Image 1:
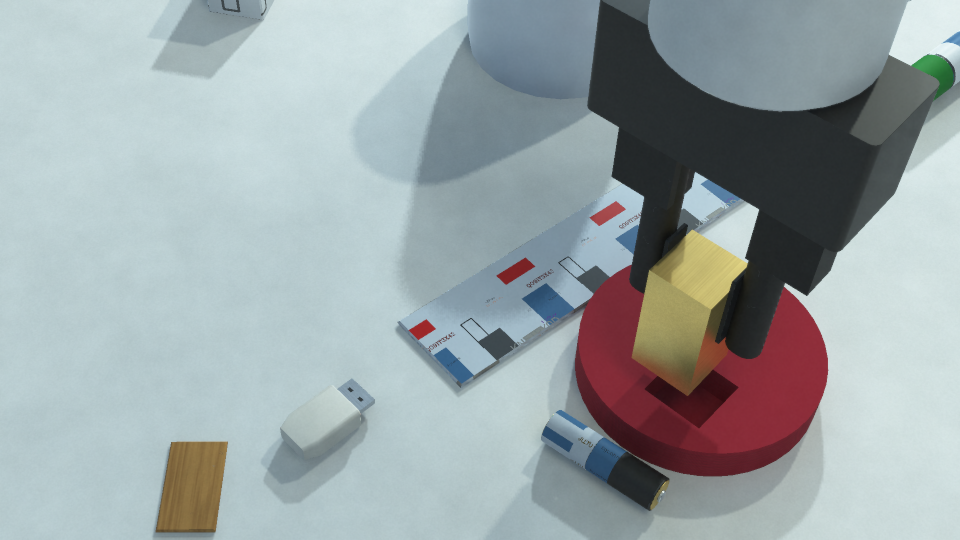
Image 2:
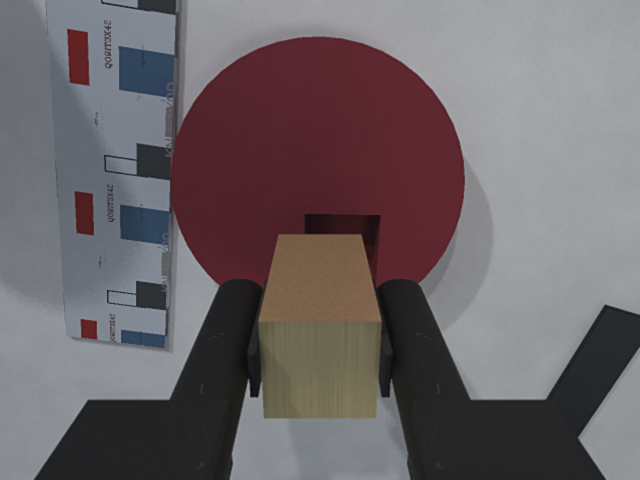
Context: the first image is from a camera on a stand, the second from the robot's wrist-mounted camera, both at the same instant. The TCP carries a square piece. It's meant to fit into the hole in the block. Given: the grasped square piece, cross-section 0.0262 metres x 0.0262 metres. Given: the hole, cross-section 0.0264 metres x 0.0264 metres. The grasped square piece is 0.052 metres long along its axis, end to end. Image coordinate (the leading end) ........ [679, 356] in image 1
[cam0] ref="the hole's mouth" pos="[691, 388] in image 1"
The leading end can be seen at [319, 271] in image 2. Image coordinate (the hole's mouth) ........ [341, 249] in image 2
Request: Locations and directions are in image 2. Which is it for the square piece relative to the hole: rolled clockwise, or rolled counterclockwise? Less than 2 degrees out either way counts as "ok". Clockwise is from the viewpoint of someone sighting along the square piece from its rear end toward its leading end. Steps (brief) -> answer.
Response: Across its leading end, its midline runs from [280, 271] to [359, 271]
Matched to the hole, that would run from [280, 270] to [359, 272]
So it's rolled about 1° counterclockwise
So: ok
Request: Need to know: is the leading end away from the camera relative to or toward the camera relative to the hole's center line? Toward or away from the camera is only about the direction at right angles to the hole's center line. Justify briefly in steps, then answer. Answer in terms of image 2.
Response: Image 2: leading end at [319, 271], hole at [341, 249]
Image 1: leading end at [679, 356], hole at [691, 388]
Let g be the gap along the axis, d the offset away from image 2's camera, and s the offset to the right in image 2
s ≈ -7.7 mm
In image 2 it looks 6.4 mm out along the axis: 0.39 g + 0.92 d + 0.06 s = 6.4
In image 1 it looks 10.5 mm out along the axis: 0.6 g - 0.76 d - 0.27 s = 10.5
Solving: g = 15.3 mm, d = 1.0 mm
So: away
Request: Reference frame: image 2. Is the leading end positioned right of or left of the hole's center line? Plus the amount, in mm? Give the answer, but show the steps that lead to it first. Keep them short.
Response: Leading end at [319, 271], hole at [341, 249]
Gap along the axis ≈ 15.3 mm
Pushed straight in, it lands at [319, 253]
Its miss has a component of 21.6 px left
Scale that way ≈ 2.79 px/mm
Offset = 21.6 / 2.79 = 7.7 mm
So: left, 7.7 mm
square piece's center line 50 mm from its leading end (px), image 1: [700, 271]
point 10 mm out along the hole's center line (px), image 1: [695, 373]
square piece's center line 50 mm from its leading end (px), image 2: [319, 367]
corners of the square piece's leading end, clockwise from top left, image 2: [278, 234], [361, 234], [358, 306], [281, 306]
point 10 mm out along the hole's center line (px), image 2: [342, 261]
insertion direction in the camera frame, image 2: [0.00, -0.37, 0.93]
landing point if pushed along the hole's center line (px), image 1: [673, 379]
